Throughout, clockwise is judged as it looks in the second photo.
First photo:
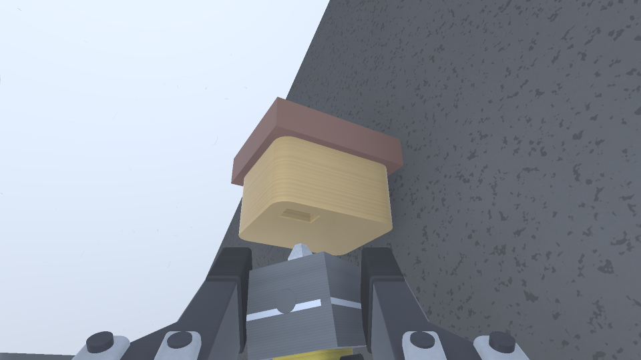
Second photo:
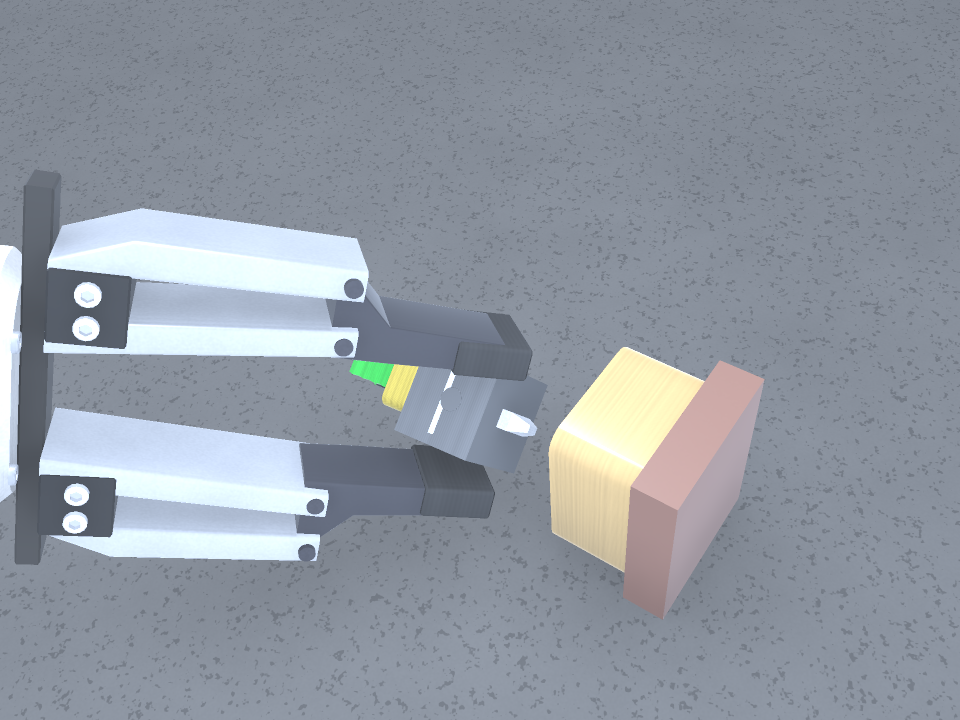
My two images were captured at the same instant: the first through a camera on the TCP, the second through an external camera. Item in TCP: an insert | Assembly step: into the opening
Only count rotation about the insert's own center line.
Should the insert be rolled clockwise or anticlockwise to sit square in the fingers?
anticlockwise

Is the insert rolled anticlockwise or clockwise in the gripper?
clockwise
